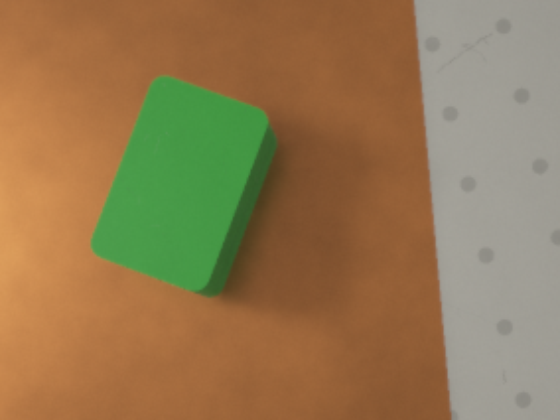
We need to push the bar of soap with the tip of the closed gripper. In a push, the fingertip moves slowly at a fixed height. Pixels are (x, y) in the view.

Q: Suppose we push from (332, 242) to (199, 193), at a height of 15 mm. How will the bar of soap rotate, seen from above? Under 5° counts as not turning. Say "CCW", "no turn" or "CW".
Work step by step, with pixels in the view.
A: In the view, it goes mostly left.
The center of mass is at (187, 190).
The push's line passes through the center of mass.
Pushing left, through the center of mass, slides it with almost no turn.
Answer: no turn
